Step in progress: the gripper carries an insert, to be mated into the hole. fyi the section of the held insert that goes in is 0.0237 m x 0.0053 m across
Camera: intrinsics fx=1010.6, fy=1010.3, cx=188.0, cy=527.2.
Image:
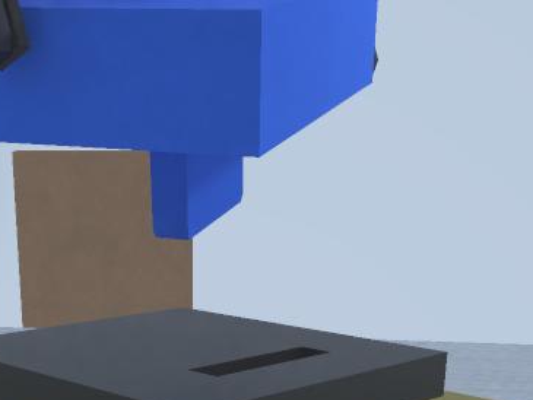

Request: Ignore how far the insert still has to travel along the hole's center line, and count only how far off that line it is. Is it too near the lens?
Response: No
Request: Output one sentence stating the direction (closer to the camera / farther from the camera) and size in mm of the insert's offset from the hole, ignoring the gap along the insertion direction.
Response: The insert is 11.3 mm farther from the camera.
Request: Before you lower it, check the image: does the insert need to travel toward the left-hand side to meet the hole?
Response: No
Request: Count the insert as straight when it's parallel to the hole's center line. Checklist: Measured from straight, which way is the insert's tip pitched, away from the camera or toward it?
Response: The tip is pitched 10° away from the camera.
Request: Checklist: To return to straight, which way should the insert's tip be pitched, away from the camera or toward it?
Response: The tip should be pitched 10° toward the camera.
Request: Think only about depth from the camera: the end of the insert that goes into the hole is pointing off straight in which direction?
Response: Away from the camera
